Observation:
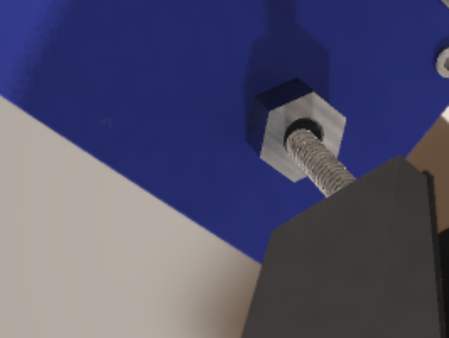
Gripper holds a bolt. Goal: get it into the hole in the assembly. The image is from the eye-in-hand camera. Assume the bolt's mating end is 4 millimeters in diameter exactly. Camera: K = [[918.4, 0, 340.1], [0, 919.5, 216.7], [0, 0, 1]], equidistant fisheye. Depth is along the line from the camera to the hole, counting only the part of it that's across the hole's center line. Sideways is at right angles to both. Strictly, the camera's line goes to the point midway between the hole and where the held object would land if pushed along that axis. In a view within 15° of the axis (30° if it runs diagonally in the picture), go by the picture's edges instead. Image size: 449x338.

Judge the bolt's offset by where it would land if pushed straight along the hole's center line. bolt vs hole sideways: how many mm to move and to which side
0.7 mm, right
